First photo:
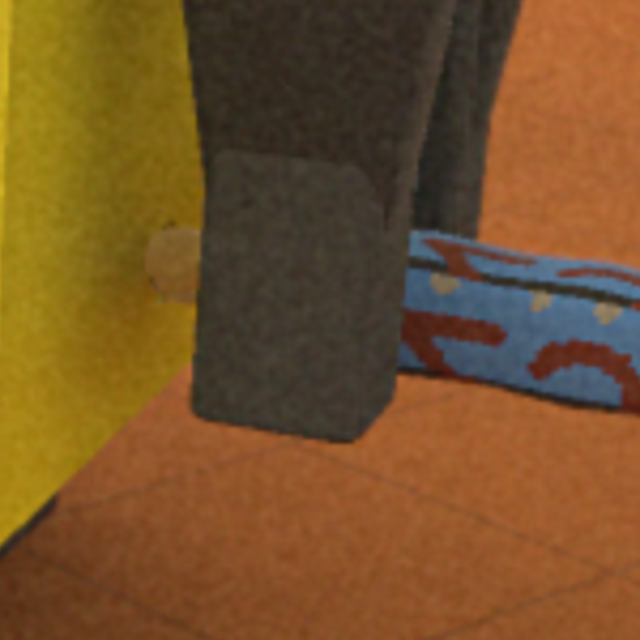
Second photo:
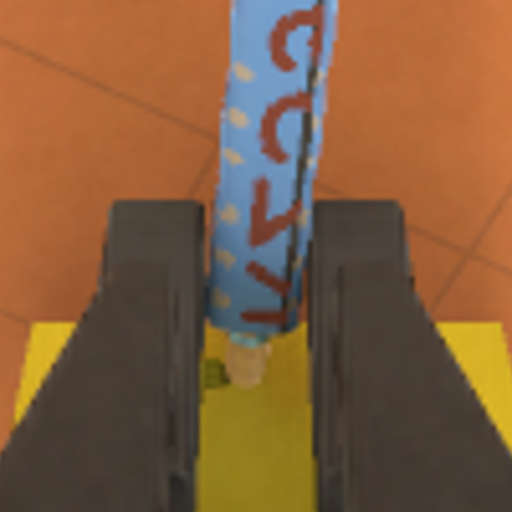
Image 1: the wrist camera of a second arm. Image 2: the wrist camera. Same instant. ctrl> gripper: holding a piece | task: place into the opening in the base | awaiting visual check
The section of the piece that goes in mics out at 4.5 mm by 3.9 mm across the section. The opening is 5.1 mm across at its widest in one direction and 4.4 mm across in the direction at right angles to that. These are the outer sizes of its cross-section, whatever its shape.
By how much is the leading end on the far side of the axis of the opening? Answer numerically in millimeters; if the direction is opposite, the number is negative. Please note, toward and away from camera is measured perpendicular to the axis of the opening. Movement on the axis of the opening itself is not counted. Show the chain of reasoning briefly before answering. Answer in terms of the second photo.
The second photo: leading end at (244, 378), opening at (211, 374)
The first photo: leading end at (154, 254), opening at (165, 256)
Let g be the gap along the axis, d the offset away from the second photo's camera, and s the offset to the right in the second photo
s ≈ 3.1 mm
In the second photo it looks -0.4 mm out along the axis: 0.82 g + 0.57 d - 0.01 s = -0.4
In the first photo it looks 0.0 mm across the axis (down is positive): 0.94 d + 0.34 s = 0.0
Solving: g = 0.3 mm, d = -1.1 mm
Answer: -1.1
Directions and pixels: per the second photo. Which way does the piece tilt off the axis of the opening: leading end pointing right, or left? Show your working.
Leading end at (244, 378)
30 mm back along its center line: (274, 96)
If it were straight, that would be at (243, 95)
The difference has a component of 31.5 px right
At about 11.38 px/mm, that's 31.5 / 11.38 = 2.8 mm
Its tail end leans asin(2.8 / 30) = 5° that way, so its leading end points left
Answer: Left
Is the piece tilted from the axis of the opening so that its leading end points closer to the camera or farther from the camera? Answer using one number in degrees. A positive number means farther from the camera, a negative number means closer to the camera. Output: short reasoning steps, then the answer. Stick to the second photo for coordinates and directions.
If it were straight, the piece would be seen about 55° from end-on
It's seen about 56° from end-on
Its tail end leans 56 - 55 = 1° farther from the camera, so its leading end points closer to the camera
Answer: -1
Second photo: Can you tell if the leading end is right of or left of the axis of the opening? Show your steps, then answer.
Leading end at (244, 378), opening at (211, 374)
Gap along the axis ≈ 0.3 mm
Pushed straight in, it lands at (244, 381)
Its miss has a component of 32.5 px right
Scale that way ≈ 10.4 px/mm
Offset = 32.5 / 10.4 = 3.1 mm
Answer: Right
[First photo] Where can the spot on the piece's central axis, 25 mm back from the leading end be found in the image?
(550, 328)
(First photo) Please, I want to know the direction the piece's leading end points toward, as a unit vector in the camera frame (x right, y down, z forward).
[-0.87, -0.21, 0.45]
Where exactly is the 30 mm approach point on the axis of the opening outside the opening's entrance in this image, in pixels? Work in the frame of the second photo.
(207, 93)
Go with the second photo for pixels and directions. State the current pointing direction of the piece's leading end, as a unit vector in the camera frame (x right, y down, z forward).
[-0.09, 0.89, 0.45]
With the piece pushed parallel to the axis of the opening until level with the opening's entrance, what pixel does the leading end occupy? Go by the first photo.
(149, 254)
